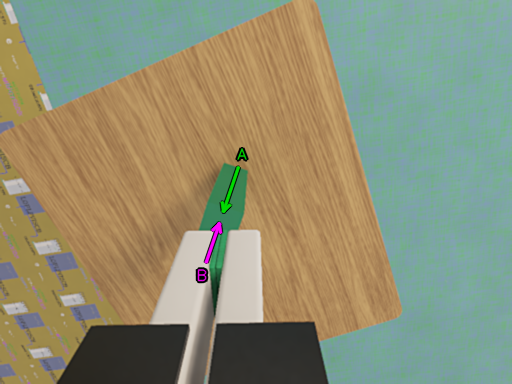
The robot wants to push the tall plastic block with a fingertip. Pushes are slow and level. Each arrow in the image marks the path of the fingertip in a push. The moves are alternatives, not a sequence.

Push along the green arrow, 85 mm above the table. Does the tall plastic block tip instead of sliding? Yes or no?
Yes

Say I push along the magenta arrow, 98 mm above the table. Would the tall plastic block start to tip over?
Yes.
